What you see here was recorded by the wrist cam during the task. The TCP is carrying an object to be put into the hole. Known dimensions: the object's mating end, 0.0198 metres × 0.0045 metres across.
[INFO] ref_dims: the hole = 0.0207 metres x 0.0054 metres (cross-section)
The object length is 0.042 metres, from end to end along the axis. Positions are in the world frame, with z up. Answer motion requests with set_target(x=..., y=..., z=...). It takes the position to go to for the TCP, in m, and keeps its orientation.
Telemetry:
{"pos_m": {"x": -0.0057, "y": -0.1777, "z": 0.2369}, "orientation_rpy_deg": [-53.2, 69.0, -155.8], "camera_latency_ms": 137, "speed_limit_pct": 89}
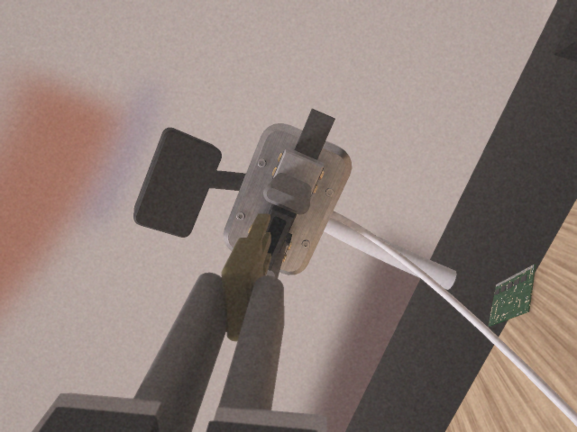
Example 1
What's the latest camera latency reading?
137 ms
